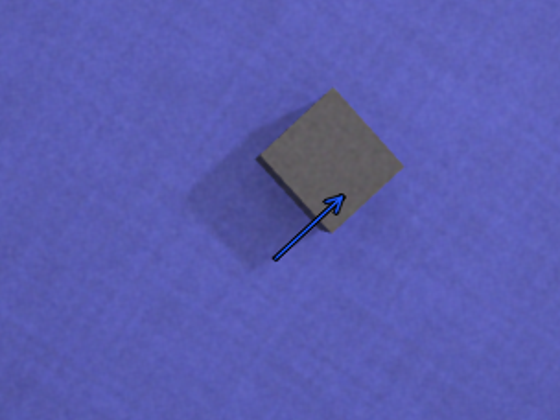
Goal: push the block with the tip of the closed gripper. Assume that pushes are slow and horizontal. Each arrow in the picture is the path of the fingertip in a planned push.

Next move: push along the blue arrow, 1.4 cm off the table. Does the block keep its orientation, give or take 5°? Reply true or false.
false
